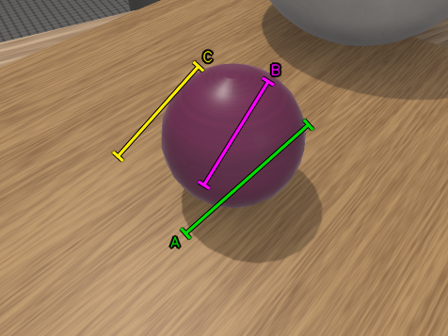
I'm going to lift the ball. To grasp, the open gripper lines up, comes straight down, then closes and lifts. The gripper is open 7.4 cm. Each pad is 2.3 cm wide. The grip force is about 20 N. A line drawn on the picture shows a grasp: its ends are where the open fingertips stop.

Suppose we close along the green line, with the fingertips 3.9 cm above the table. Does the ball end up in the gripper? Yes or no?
No
